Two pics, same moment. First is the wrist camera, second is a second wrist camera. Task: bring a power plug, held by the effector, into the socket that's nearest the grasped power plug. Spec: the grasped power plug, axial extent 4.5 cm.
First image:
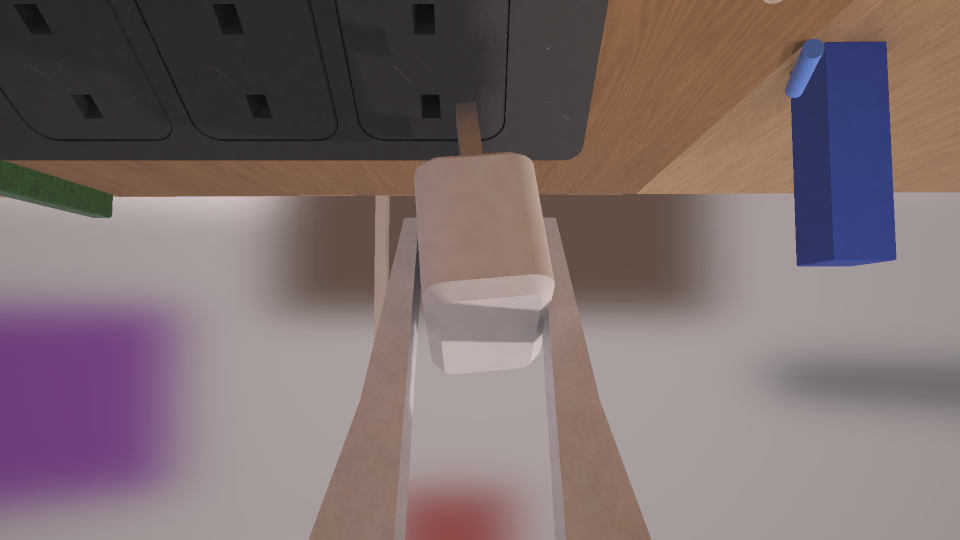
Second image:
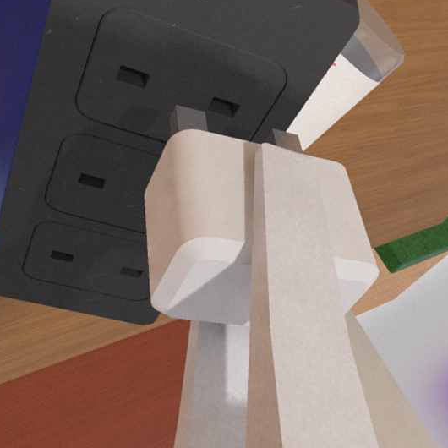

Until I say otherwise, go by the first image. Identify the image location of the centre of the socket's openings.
[427, 65]

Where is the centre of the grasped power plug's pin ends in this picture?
[466, 148]

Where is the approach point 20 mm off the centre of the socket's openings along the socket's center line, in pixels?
[422, 129]

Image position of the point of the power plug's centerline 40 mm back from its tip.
[485, 315]

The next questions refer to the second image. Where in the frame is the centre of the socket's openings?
[179, 92]

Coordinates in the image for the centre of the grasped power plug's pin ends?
[235, 125]

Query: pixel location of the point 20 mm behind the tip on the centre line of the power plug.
[248, 194]

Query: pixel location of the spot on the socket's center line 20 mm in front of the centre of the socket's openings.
[173, 156]

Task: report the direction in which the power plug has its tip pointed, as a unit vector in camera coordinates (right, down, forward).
[-0.15, -0.77, 0.62]

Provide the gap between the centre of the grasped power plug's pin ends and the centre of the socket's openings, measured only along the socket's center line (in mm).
14 mm

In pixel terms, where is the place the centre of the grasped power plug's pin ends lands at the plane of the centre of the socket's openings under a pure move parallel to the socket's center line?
[236, 81]

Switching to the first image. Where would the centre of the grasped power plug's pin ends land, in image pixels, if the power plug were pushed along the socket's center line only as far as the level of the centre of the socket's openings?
[467, 105]

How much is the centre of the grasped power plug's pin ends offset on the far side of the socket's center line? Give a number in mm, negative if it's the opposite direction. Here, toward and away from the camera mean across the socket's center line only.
10

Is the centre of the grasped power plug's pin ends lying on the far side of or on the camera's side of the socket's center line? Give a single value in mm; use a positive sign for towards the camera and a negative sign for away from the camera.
-10

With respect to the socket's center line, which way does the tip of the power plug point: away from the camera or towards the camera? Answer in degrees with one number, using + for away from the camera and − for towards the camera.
-6

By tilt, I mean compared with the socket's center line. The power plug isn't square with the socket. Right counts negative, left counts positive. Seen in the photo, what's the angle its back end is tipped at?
-6°
